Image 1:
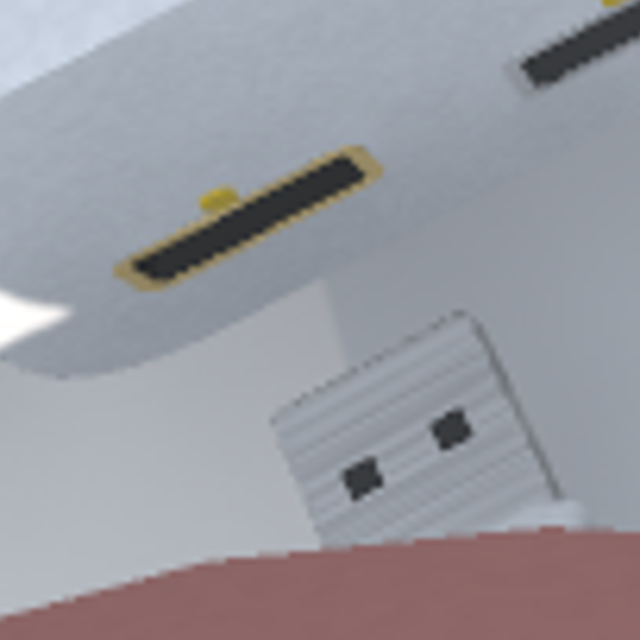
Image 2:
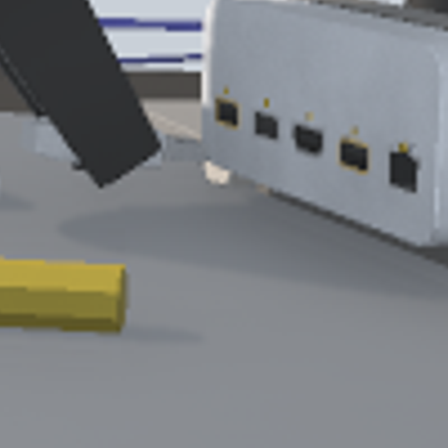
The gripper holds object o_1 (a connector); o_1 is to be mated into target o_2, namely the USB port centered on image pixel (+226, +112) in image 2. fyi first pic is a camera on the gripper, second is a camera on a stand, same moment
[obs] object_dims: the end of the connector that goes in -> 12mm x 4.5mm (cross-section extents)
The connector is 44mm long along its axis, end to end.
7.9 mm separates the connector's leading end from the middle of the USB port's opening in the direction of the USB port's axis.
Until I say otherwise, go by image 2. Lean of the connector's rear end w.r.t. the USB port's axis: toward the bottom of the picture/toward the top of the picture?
Up
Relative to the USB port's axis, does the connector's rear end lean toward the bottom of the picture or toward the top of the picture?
Up
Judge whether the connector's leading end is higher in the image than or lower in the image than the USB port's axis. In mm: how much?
Lower, 8.6 mm
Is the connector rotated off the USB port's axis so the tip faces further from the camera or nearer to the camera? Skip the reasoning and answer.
Further
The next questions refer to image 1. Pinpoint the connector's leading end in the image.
(377, 372)
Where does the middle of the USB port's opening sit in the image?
(250, 220)
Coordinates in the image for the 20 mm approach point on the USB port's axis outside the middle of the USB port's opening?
(399, 576)
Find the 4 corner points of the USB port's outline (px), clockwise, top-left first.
(126, 264), (343, 152), (370, 177), (160, 285)
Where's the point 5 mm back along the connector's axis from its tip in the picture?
(414, 452)
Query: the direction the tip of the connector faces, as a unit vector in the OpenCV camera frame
[-0.42, -0.78, 0.46]
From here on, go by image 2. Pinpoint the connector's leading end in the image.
(197, 149)
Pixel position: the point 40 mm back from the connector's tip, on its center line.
(43, 138)
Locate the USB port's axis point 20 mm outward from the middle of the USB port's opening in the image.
(149, 115)
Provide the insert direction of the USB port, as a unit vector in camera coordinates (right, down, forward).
[0.95, -0.03, 0.30]
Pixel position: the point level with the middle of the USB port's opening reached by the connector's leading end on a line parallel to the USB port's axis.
(228, 148)
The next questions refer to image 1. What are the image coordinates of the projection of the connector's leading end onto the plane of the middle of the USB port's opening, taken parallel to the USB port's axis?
(322, 243)
